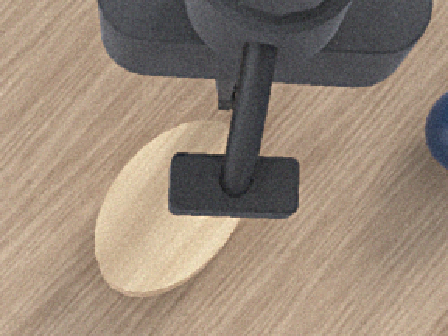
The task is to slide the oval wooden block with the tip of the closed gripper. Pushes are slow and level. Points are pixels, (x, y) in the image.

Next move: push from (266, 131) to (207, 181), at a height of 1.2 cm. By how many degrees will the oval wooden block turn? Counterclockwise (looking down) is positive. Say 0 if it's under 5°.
0
